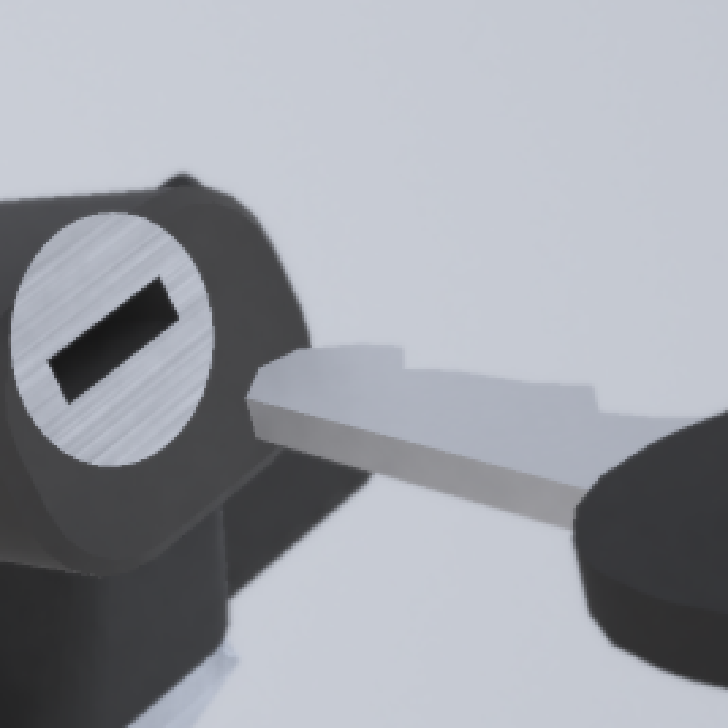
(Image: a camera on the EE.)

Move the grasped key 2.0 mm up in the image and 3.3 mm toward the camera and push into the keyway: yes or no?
No. Swing the grasped key's back end 7 deg up in the image and 6 deg away from the camera, pivoting on its tip. Turn it 9 deg counterclockwise, as seen from its back end. Then make that move, and guide it straight in.
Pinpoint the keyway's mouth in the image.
(113, 339)
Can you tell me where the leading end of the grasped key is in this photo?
(284, 378)
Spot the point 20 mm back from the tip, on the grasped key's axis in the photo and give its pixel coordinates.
(540, 441)
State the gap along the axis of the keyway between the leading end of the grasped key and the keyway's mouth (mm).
10.9
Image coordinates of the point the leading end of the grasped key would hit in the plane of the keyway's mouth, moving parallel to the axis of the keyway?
(157, 373)
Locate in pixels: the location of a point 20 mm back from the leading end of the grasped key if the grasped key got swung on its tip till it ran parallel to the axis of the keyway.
(576, 388)
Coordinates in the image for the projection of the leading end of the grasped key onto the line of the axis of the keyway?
(239, 341)
